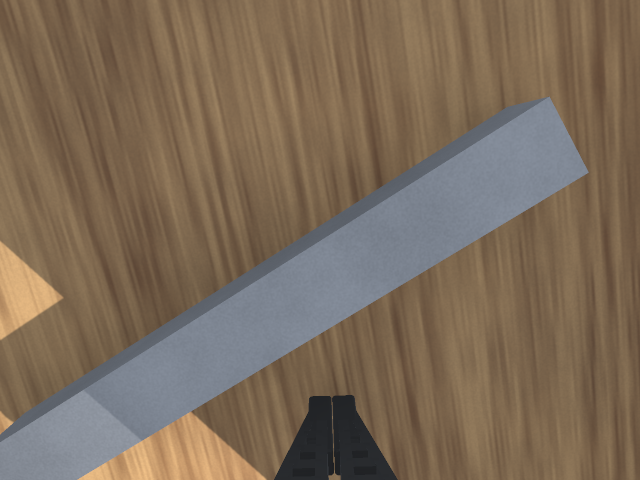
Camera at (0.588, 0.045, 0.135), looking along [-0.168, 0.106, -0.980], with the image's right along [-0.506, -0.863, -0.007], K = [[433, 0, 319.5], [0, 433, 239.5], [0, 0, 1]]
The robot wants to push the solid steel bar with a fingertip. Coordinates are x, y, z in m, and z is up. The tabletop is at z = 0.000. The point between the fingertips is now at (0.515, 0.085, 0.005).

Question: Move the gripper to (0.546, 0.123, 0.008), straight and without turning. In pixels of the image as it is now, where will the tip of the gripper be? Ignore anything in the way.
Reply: (180, 390)

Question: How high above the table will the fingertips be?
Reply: 0.008 m

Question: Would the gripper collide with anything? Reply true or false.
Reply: true
